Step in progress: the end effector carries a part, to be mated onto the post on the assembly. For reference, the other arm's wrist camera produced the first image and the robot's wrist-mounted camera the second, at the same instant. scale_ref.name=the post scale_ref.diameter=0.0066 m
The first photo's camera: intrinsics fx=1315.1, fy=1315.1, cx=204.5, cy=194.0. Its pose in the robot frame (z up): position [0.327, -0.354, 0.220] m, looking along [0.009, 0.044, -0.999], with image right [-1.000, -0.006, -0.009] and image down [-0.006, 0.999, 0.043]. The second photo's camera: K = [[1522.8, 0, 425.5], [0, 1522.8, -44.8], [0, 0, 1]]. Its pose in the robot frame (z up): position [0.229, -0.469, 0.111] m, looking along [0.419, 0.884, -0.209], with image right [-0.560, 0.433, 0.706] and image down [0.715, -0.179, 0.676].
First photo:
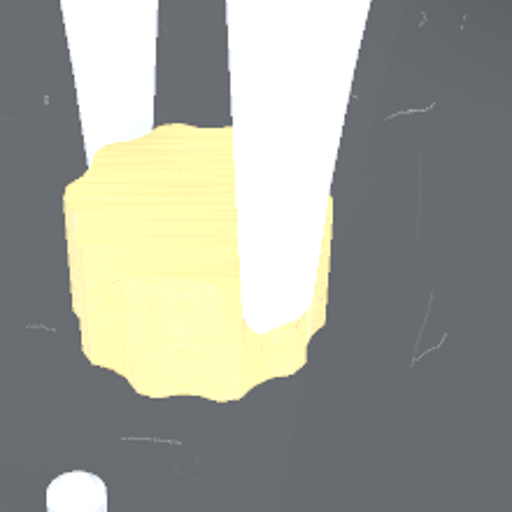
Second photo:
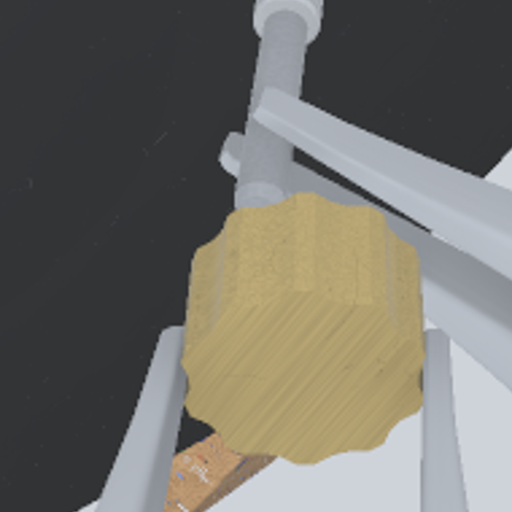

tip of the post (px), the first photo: (75, 484)
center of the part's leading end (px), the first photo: (199, 310)
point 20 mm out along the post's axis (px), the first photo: (64, 343)
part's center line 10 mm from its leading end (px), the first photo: (198, 231)
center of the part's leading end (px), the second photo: (306, 280)
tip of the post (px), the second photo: (259, 209)
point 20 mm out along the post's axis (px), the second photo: (242, 323)
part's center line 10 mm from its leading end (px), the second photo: (305, 351)
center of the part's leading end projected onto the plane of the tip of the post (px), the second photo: (320, 138)
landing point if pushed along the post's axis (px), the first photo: (199, 489)
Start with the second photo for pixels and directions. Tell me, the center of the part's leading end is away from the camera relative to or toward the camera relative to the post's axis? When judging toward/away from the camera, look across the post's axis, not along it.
toward
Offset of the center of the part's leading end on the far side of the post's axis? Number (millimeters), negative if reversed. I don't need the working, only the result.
-11.9
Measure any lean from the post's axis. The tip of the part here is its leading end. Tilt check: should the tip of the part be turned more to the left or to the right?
right
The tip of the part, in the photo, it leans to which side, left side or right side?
left
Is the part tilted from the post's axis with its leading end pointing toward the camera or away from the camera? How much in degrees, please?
toward, 2°
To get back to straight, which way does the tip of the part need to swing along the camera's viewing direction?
Away from the camera
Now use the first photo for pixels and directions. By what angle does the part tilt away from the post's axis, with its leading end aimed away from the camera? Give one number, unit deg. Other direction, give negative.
+4
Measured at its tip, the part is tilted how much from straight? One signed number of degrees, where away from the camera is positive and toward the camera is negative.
+4°
